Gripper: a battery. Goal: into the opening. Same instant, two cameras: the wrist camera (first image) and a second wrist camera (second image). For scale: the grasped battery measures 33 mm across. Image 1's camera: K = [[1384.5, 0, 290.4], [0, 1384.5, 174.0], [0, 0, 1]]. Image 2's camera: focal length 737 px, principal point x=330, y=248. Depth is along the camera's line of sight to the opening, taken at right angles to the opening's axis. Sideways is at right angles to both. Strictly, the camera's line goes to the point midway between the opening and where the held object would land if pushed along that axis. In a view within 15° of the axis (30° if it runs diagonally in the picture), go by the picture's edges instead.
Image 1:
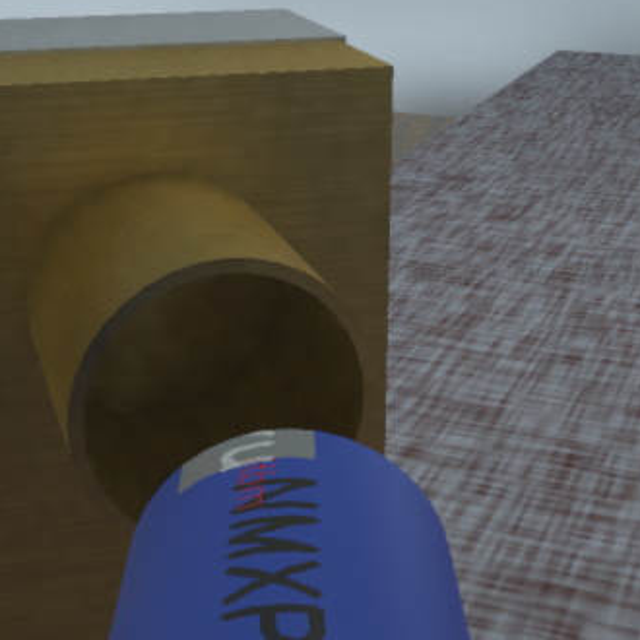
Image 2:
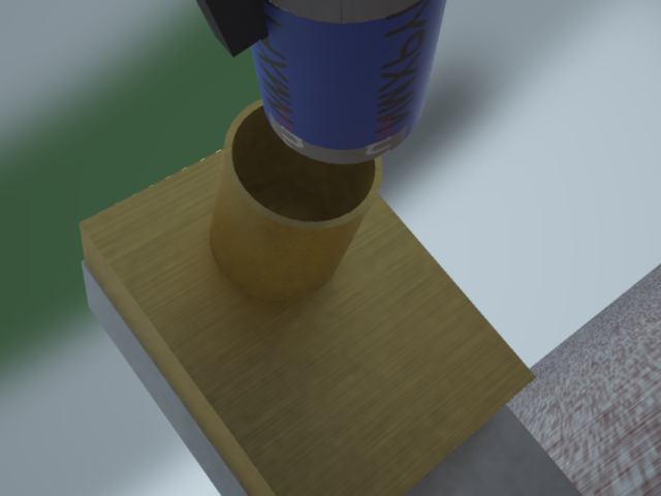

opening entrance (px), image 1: x=227, y=410
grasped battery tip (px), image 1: x=289, y=578
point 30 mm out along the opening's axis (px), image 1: x=298, y=527
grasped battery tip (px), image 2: x=343, y=90
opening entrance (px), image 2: x=304, y=157
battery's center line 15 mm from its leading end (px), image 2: x=343, y=48
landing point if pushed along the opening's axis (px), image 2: x=312, y=174
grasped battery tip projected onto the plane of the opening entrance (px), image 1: x=216, y=447
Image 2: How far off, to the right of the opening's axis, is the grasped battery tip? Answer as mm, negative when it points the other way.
3
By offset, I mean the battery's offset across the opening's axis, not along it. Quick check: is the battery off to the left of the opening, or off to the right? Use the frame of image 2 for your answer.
It's off to the right.
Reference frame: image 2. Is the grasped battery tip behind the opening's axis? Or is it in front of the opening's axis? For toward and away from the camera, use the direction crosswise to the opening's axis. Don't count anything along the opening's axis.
in front
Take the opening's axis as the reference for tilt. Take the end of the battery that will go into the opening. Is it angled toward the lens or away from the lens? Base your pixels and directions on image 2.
Away from the lens
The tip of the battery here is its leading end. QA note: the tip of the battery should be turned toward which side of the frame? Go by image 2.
Left
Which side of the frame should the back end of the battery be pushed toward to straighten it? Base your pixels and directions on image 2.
Right
